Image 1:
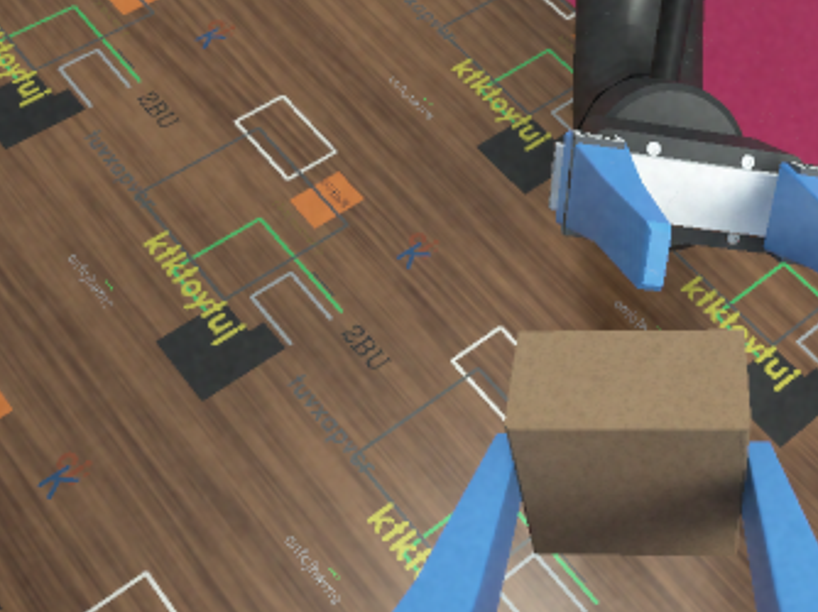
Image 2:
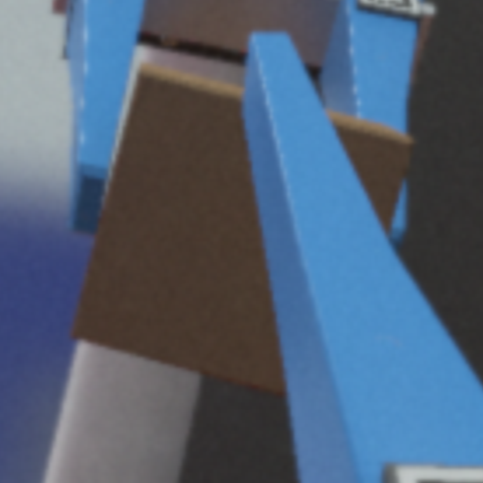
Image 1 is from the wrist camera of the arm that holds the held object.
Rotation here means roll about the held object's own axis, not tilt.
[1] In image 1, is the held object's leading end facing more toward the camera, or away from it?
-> Away
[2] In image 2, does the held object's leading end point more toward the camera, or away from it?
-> Toward
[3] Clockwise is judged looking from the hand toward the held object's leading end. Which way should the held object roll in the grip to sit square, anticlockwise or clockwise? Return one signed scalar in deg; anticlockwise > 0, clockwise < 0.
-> -3
